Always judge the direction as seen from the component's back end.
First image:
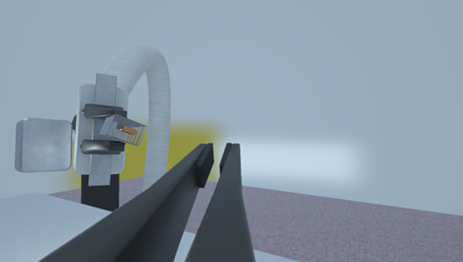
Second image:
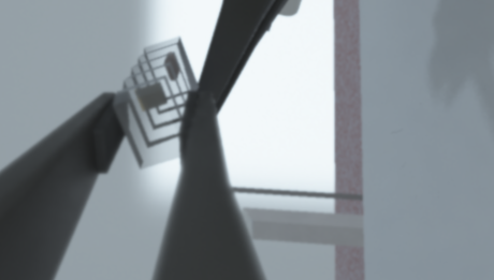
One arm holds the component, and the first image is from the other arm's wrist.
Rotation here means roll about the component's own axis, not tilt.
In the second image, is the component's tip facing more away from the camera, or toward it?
away
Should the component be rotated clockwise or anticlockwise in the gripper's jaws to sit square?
clockwise
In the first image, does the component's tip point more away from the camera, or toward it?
toward
